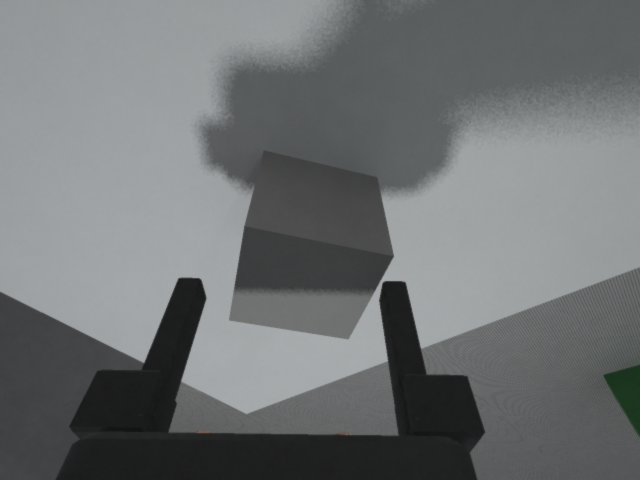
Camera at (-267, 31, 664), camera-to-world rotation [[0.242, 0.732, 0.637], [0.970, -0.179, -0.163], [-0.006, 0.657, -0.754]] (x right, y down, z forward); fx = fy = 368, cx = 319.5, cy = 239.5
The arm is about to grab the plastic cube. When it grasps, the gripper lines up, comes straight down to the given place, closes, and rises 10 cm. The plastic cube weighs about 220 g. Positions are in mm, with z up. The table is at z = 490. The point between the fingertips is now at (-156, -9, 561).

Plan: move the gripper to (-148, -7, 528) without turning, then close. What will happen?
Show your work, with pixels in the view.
Open fingertips: (233, 247) and (380, 249)
Their height above the table: 38 mm
Way in: clear.
The fingers overlap it by 25 mm from their tips.
Width at the pads: 66 mm
Once gripped, the pads press on it about 15° from head-on.
Weight: about 220 g
Center of mass: (306, 245), 4 mm horizontally from the middle of where it's gripped
The pads can hold that.
Answer: It's held firmly, and lifts cleanly.

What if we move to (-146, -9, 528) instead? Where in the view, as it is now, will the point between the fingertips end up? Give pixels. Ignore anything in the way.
(302, 253)

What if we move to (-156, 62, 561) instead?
(469, 258)

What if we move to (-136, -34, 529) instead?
(262, 275)

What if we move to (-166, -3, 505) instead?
(304, 191)
